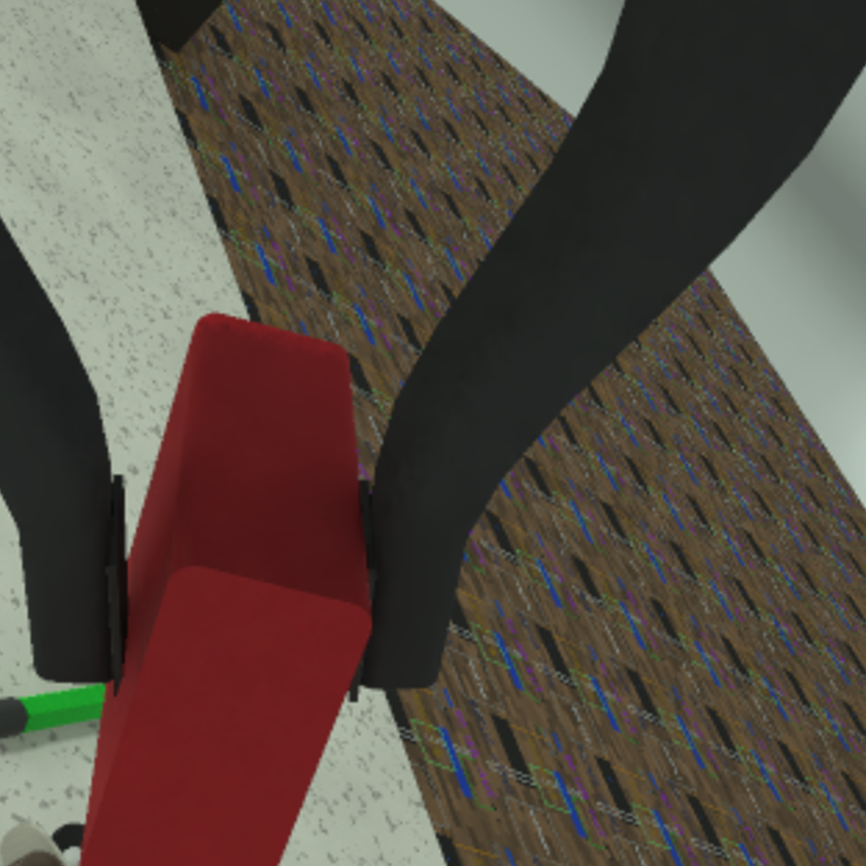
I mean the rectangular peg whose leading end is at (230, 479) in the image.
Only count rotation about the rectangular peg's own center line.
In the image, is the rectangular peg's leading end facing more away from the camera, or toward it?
Away

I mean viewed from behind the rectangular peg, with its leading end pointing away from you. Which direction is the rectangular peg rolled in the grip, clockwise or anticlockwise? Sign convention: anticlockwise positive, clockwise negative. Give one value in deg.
-14

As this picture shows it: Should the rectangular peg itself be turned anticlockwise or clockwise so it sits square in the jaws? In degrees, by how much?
Anticlockwise, 14°

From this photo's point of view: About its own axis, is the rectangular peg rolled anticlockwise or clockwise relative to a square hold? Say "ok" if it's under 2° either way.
Clockwise
